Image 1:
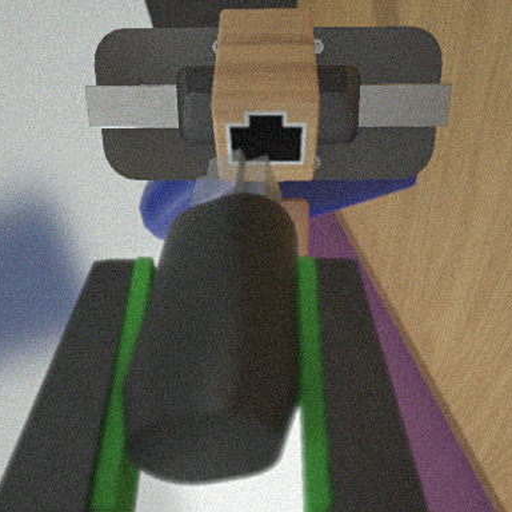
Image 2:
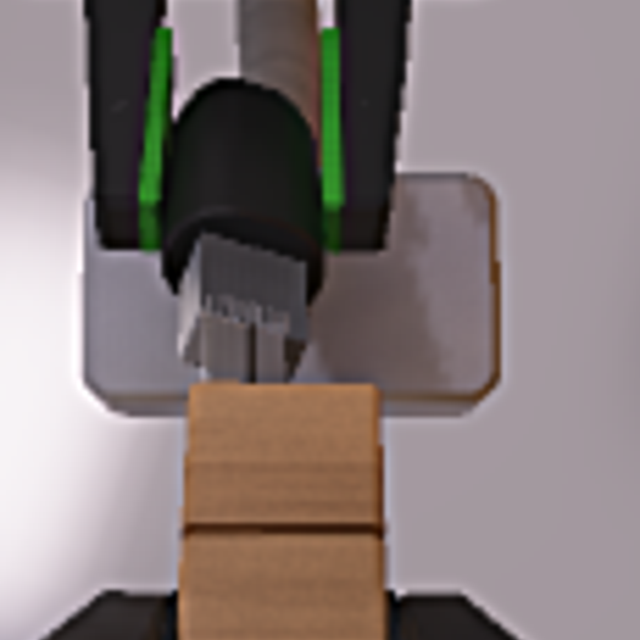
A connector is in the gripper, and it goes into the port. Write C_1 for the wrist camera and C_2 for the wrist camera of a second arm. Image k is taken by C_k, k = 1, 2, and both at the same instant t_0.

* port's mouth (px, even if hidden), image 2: [284, 437]
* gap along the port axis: 12 mm
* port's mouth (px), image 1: [266, 144]
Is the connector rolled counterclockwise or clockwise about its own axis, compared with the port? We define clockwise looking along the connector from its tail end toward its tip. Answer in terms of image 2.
counterclockwise
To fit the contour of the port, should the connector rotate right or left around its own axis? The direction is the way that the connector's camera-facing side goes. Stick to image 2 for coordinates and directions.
left
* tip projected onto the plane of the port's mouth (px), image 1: [241, 134]
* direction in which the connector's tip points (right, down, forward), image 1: [0.02, -0.70, 0.72]
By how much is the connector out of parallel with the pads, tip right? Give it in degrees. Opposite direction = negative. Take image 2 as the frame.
1
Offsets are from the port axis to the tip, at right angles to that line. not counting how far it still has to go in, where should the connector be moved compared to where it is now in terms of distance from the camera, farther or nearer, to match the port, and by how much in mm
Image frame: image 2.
nearer, 2 mm
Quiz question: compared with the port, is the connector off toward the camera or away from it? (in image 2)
Away from it
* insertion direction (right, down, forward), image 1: [0.00, -0.84, 0.54]
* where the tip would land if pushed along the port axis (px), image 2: [240, 450]
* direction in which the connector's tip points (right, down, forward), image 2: [0.02, 0.52, -0.85]
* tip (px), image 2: [243, 353]
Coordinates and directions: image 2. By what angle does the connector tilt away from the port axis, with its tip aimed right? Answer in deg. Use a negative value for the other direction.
1
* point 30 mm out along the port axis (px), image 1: [265, 282]
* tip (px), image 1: [239, 184]
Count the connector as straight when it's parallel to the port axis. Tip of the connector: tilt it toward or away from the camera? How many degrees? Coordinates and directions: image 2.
Away, 13°
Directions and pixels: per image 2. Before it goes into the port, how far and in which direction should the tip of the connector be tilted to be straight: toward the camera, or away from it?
13° away from the camera
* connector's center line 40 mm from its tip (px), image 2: [243, 153]
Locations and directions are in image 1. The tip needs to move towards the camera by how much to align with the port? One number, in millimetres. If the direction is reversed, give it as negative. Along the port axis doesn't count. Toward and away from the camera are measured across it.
-2
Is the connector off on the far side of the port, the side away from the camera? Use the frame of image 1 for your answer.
No
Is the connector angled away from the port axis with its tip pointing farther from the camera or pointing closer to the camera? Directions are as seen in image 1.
farther
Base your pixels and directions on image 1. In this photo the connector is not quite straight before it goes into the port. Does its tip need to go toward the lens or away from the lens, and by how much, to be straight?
Toward the lens, 13°
